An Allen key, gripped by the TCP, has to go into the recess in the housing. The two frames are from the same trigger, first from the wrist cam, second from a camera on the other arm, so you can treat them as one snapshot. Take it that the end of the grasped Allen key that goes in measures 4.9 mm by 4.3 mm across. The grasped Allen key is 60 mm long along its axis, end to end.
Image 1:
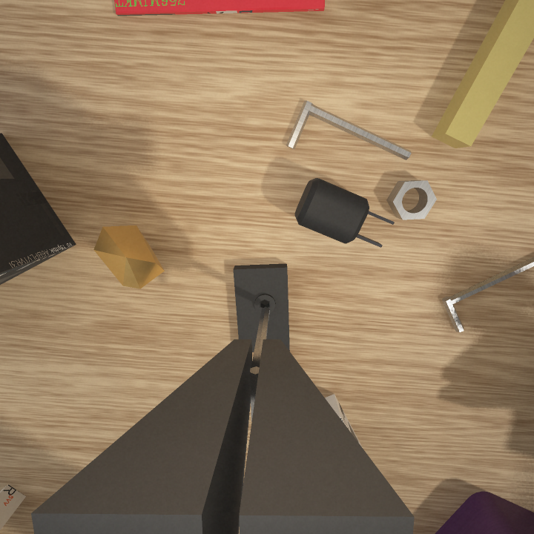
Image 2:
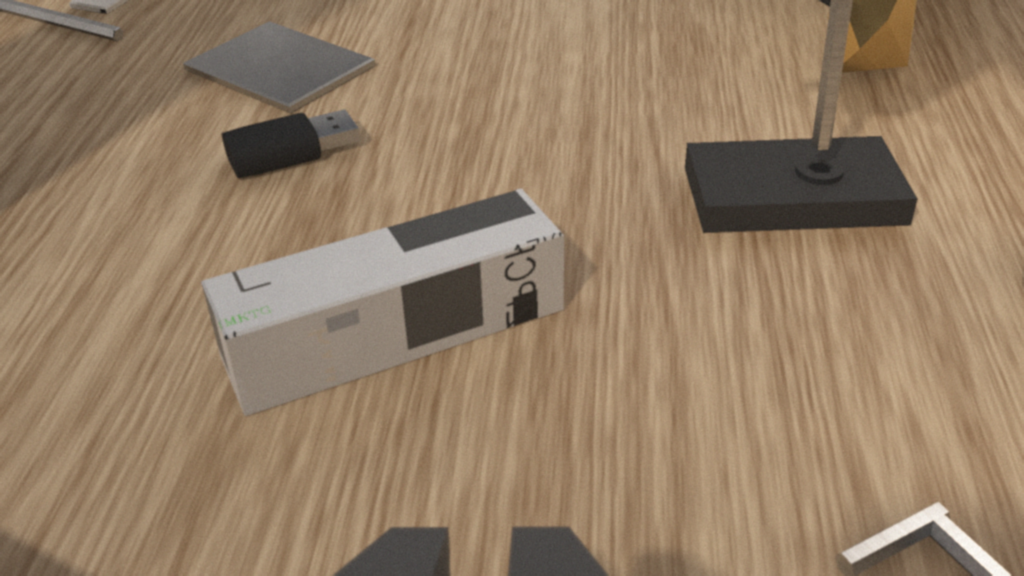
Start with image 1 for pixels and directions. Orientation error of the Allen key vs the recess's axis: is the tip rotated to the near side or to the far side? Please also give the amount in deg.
Near side, 1°
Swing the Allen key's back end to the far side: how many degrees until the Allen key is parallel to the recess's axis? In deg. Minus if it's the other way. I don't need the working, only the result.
-1
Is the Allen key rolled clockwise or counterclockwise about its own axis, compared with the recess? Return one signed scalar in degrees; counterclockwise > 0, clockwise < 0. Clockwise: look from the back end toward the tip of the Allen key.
-2
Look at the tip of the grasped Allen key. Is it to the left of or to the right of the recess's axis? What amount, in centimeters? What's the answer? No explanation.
Right, 0.07 cm
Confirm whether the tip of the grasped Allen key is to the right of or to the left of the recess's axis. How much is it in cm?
Right, 0.07 cm
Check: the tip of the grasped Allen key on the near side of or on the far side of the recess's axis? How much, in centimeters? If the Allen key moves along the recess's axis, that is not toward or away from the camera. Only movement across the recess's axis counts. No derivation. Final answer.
Far side, 0.08 cm
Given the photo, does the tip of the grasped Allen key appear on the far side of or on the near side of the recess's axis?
Far side
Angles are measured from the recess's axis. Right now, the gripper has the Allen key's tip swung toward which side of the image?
Right
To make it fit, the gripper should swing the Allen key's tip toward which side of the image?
Left
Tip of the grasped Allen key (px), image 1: [265, 310]
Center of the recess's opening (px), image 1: [264, 304]
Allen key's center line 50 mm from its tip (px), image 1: [257, 363]
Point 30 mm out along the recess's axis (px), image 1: [263, 329]
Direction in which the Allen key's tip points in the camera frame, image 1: [0.06, -0.30, 0.95]
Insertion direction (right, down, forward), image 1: [0.02, -0.28, 0.96]
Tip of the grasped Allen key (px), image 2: [820, 146]
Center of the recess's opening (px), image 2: [820, 166]
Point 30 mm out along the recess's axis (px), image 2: [839, 58]
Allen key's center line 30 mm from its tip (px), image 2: [837, 32]
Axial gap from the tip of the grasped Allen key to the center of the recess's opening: 0.62 cm
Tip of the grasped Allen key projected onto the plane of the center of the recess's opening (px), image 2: [817, 167]
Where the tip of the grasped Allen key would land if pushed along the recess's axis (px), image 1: [265, 306]
